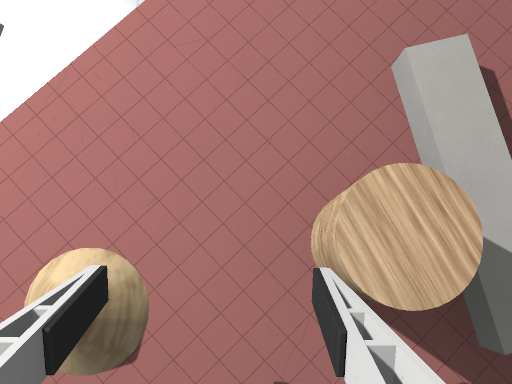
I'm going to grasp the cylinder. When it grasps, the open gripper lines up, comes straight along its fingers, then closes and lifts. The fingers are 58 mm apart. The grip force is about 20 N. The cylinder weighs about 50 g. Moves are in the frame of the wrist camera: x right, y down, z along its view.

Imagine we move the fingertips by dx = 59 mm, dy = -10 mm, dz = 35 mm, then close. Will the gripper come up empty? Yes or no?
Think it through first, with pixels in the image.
Open fingertips: [302, 234] and [460, 236]
Their height above the table: 26 mm
Way in: clear.
The fingers overlap it by 31 mm from their tips.
Width at the pads: 44 mm
Once gripped, the pads press on it head-on.
Weight: about 50 g
Center of mass: [382, 239]
The pads can hold that.
Answer: No

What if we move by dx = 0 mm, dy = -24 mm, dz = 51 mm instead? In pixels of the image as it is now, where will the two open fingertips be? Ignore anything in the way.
[151, 196] and [295, 198]

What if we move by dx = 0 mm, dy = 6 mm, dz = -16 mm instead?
[86, 320] and [320, 322]

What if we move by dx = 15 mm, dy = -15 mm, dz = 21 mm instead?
[176, 225] and [349, 227]

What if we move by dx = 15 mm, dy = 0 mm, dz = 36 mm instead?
[182, 262] and [340, 264]

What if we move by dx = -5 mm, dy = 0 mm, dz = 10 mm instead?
[101, 276] and [290, 278]
